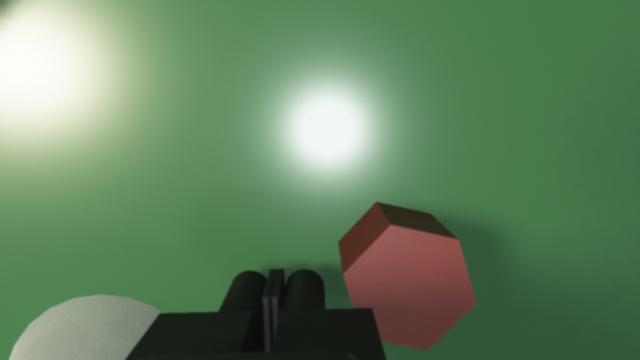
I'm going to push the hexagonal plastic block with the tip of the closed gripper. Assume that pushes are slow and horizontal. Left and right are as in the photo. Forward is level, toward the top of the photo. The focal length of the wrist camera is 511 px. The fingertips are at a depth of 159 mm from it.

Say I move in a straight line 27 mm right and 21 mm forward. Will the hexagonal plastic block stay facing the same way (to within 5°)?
No.

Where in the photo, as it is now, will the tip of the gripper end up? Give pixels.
(367, 237)

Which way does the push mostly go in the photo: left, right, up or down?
right
